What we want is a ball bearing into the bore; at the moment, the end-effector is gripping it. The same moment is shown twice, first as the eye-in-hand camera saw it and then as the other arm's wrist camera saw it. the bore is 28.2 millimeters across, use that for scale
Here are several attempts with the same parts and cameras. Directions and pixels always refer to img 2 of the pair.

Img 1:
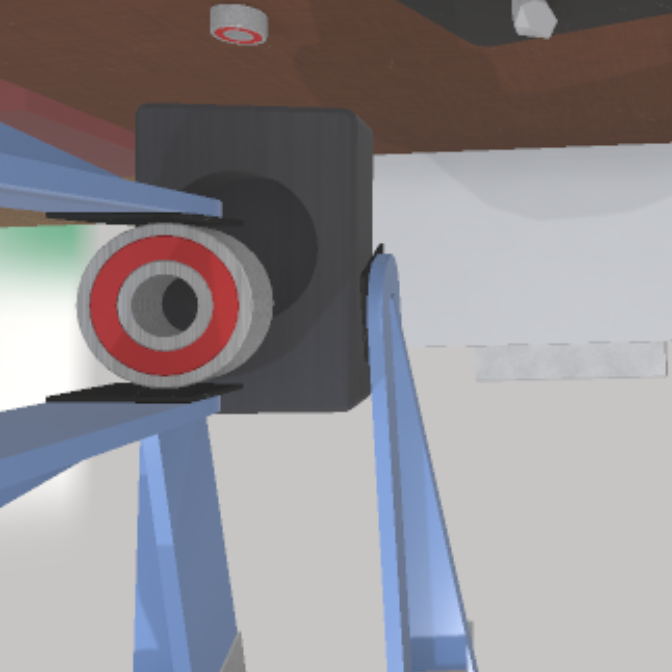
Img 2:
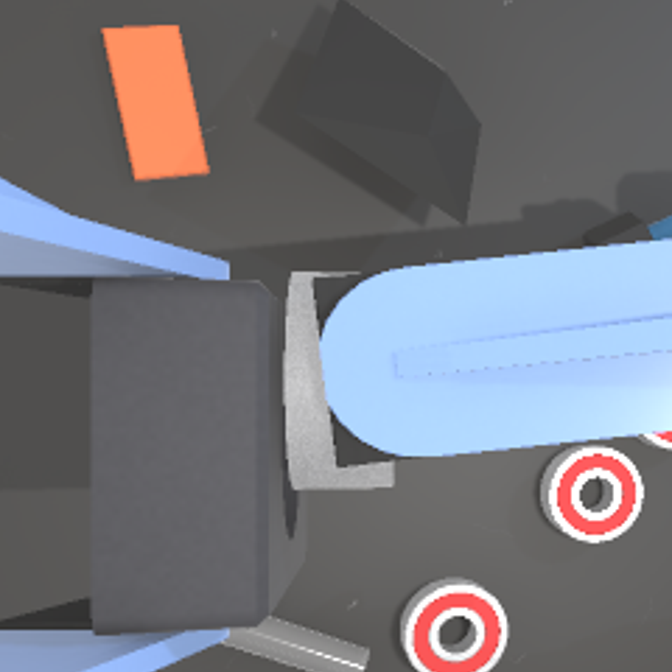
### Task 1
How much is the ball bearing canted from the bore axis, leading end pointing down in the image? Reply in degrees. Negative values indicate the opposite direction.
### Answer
0

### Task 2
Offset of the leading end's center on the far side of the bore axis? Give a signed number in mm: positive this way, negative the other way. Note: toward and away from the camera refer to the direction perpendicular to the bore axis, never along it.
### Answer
-10.0

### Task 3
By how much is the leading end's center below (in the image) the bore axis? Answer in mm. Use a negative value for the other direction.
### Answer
-7.1

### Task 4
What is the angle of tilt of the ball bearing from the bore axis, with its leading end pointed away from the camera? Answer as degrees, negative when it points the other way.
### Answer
0

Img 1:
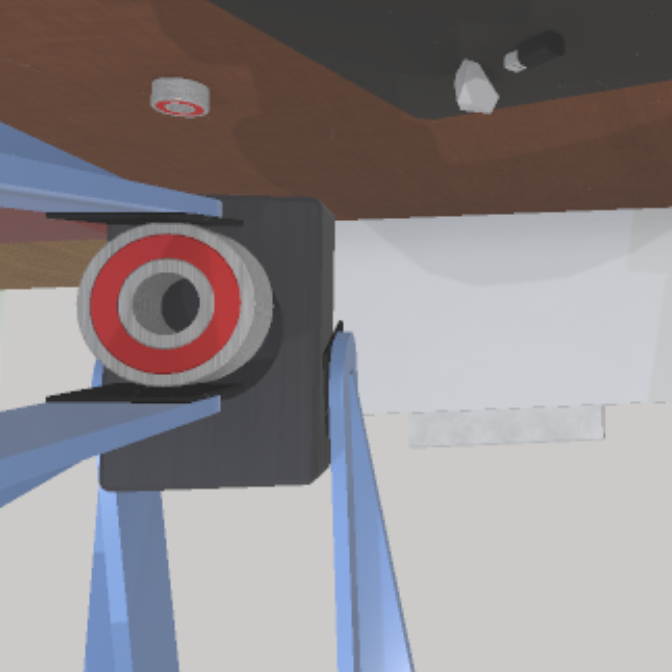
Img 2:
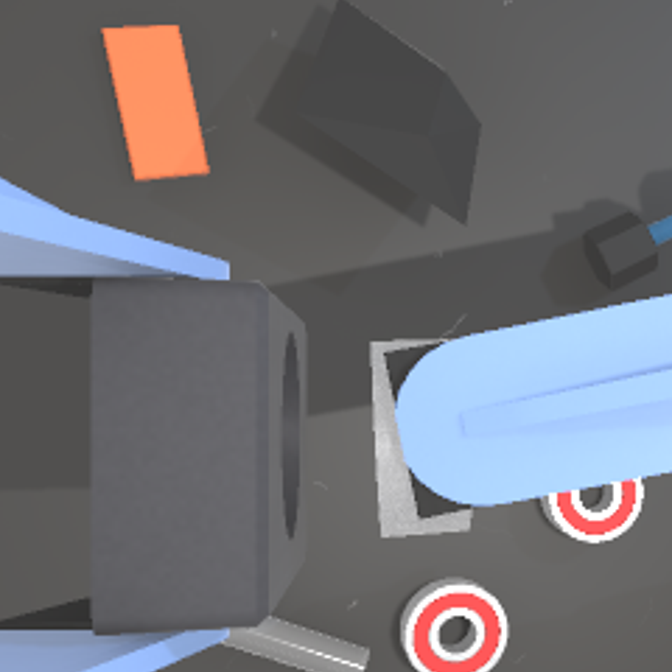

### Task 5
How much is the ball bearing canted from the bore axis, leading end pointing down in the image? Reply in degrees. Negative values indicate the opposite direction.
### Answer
3

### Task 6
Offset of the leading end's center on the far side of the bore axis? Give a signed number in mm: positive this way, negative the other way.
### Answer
3.9

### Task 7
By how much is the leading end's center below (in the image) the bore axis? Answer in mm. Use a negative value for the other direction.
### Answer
0.6

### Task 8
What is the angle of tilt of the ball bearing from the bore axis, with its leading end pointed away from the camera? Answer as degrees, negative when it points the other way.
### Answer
0

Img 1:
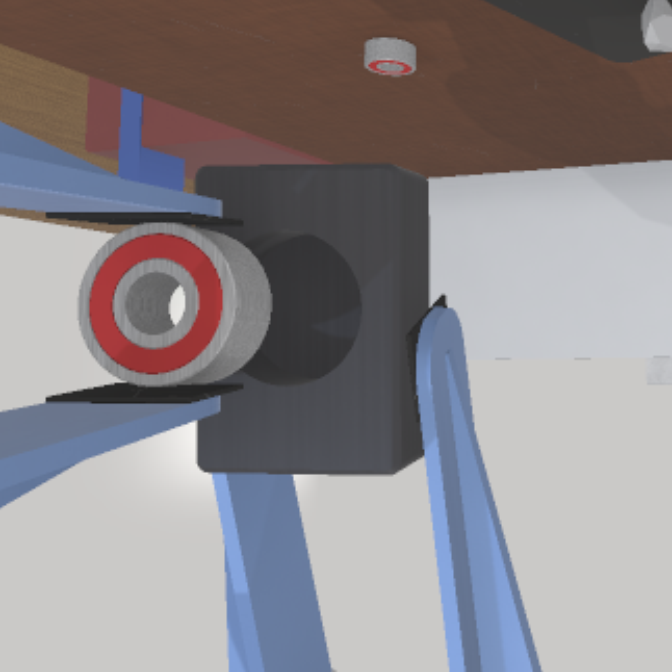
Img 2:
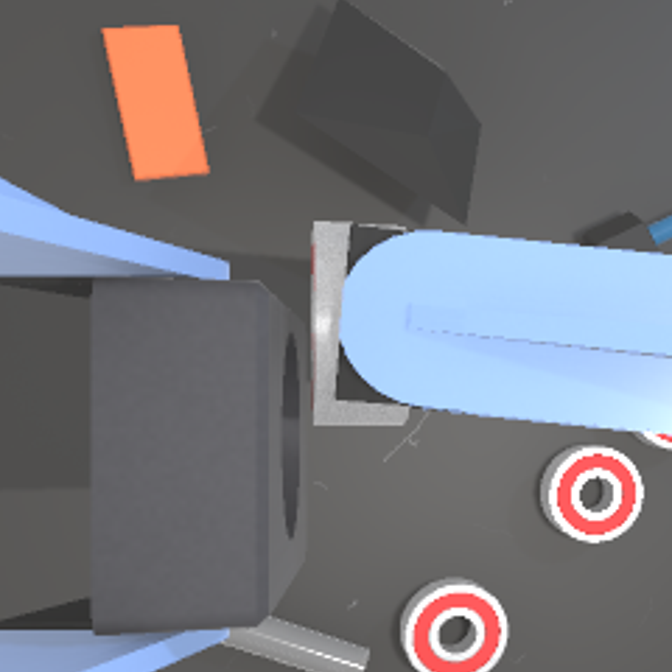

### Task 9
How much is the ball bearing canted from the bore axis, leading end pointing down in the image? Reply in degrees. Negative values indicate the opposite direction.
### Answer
0

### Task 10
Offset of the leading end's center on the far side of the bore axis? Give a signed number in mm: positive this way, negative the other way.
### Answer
0.7

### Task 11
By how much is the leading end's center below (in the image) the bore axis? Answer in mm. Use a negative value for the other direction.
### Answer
-15.1

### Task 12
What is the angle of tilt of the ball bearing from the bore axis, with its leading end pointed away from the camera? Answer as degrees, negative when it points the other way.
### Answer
-5

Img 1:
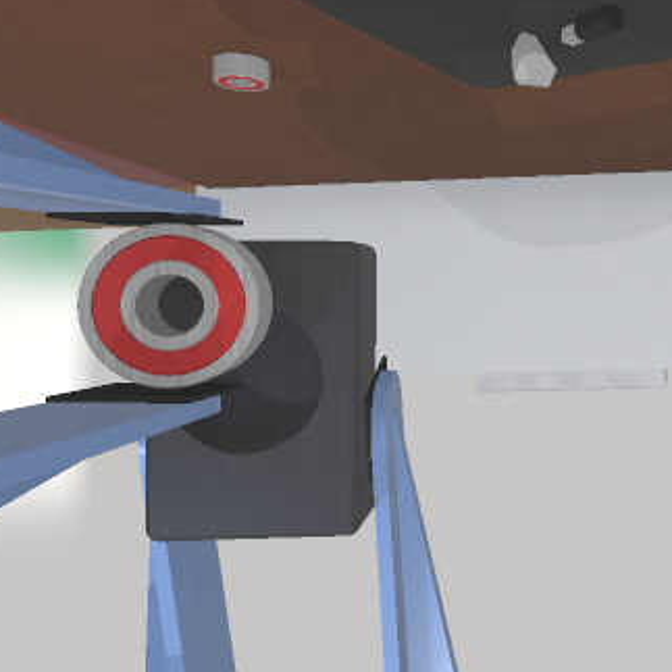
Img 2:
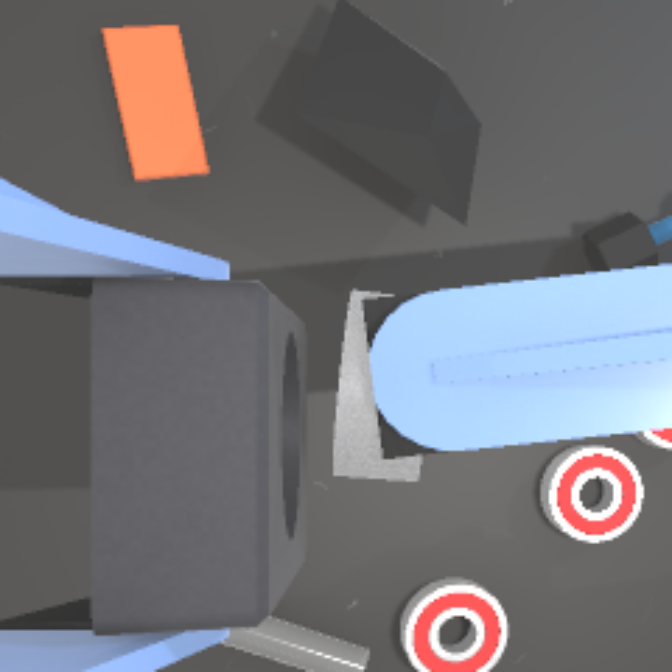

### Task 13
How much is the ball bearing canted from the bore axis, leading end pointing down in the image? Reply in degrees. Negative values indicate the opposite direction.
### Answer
-6

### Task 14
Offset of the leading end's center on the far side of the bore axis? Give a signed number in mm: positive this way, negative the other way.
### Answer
14.3

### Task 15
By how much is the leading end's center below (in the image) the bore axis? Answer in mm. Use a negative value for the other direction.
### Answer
-7.4

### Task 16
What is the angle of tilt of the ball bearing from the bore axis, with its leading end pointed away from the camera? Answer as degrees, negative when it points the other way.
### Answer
0
